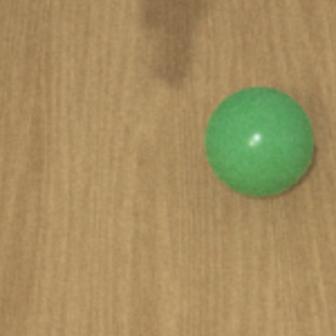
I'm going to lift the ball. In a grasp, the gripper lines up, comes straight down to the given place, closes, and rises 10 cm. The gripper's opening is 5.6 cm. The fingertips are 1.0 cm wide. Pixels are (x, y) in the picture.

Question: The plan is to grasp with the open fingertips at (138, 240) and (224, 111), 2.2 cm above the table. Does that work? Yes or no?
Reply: No
